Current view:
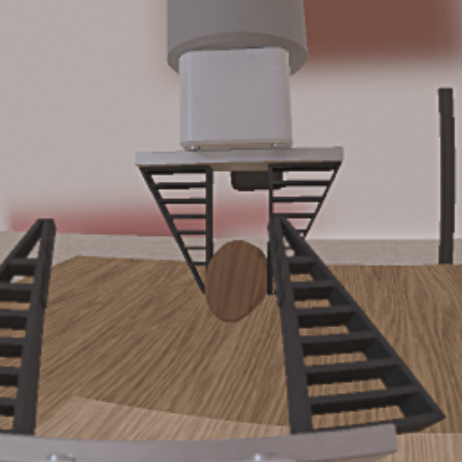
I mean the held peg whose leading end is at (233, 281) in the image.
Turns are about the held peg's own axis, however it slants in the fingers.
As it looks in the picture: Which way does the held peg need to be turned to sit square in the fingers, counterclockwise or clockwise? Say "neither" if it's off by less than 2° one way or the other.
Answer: counterclockwise

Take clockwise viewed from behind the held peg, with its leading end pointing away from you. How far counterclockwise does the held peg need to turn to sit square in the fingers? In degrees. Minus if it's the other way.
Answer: -9.4
